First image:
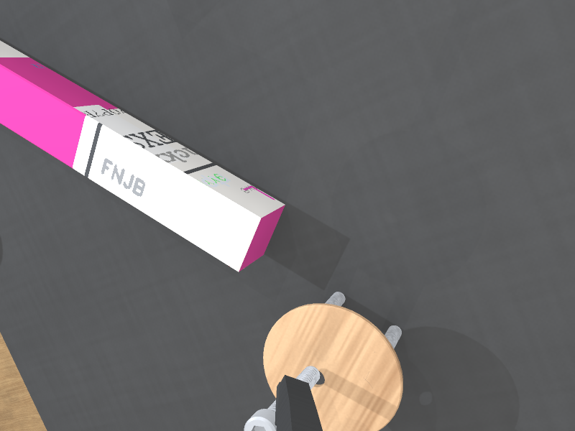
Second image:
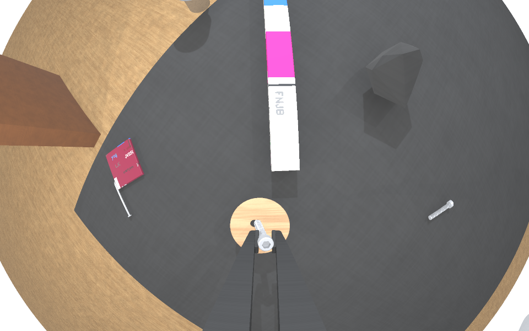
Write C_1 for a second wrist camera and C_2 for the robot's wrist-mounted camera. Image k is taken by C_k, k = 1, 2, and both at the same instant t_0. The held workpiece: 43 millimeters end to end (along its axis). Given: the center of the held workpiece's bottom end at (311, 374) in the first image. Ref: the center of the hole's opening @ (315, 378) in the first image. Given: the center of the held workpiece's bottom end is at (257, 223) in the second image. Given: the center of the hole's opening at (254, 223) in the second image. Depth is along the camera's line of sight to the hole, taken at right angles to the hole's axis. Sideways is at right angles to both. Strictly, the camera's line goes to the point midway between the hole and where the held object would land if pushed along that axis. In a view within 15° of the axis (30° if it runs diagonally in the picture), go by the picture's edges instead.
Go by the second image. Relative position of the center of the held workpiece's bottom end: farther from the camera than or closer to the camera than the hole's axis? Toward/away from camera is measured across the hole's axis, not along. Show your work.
The second image: tip at (257, 223), hole at (254, 223)
The first image: tip at (311, 374), hole at (315, 378)
Let g be the gap along the axis, d the offset away from the second image's camera, and s the offset to the right in the second image
s ≈ 2.4 mm
In the second image it looks -0.9 mm out along the axis: 0.33 g + 0.94 d - 0.02 s = -0.9
In the first image it looks -0.3 mm out along the axis: 0.6 g + 0.05 d - 0.8 s = -0.3
Solving: g = 2.9 mm, d = -1.9 mm
Final answer: closer
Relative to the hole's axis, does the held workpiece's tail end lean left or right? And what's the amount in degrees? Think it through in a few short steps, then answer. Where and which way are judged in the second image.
Tip at (257, 223)
30 mm back along its center line: (263, 236)
If it were straight, that would be at (255, 237)
The difference has a component of 7.1 px right
At about 1.53 px/mm, that's 7.1 / 1.53 = 4.6 mm
Its tail end leans asin(4.6 / 30) = 9° that way, so its tip points left
Final answer: right, 9°
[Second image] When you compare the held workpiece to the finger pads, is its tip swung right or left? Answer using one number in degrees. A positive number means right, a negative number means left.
-9
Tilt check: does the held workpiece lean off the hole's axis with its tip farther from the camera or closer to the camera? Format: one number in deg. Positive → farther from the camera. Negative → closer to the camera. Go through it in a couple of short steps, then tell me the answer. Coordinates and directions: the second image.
Tip at (257, 223)
30 mm back along its center line: (263, 236)
If it were straight, that would be at (255, 237)
The difference has a component of 1.7 px closer to the camera
At about 1.38 px/mm, that's 1.7 / 1.38 = 1.2 mm
Its tail end leans asin(1.2 / 30) = 2° that way, so its tip points farther from the camera
Final answer: 2
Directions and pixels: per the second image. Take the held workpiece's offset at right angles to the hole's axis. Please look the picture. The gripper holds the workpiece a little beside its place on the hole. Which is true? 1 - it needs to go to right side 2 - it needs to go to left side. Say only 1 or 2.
2
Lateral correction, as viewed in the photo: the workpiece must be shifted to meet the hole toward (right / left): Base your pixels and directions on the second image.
Left
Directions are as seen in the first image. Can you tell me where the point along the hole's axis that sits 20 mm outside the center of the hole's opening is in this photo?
(291, 410)
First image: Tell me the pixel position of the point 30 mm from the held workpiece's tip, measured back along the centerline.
(278, 412)
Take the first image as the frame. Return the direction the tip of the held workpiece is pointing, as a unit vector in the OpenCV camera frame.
[0.34, -0.11, 0.93]
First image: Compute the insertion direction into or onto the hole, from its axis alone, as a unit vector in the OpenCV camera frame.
[0.40, -0.25, 0.88]
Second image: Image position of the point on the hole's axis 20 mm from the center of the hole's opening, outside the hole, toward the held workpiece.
(252, 232)
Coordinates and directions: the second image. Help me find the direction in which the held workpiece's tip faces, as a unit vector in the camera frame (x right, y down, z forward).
[-0.14, -0.01, 0.99]
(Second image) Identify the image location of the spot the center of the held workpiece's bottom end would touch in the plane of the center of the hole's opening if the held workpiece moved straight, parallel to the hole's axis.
(257, 221)
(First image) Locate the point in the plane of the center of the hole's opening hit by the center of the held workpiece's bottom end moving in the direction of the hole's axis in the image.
(314, 370)
